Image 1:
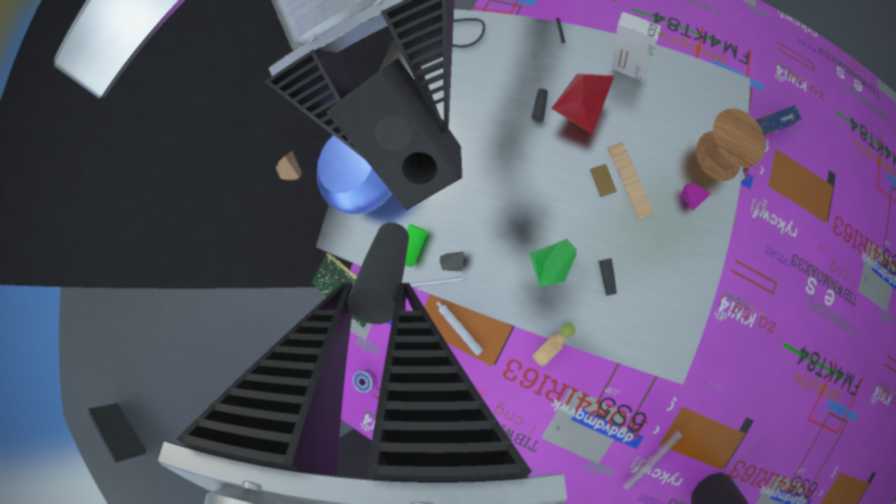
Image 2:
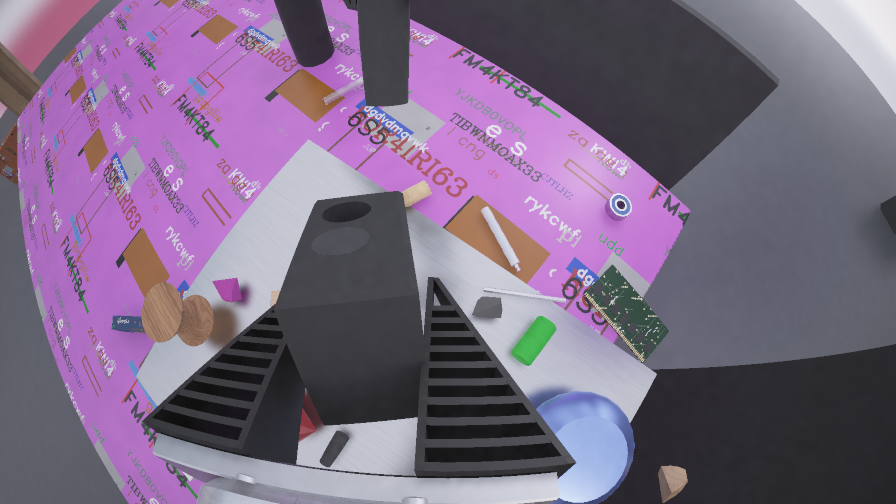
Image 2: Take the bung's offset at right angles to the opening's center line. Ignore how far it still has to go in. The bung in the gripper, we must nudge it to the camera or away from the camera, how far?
To the camera, 6.9 mm.

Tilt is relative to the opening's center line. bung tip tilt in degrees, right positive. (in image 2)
-2

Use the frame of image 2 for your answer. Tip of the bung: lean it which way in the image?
Right

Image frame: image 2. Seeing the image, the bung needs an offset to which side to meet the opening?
The left

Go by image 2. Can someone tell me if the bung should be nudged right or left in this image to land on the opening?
It should be nudged left.
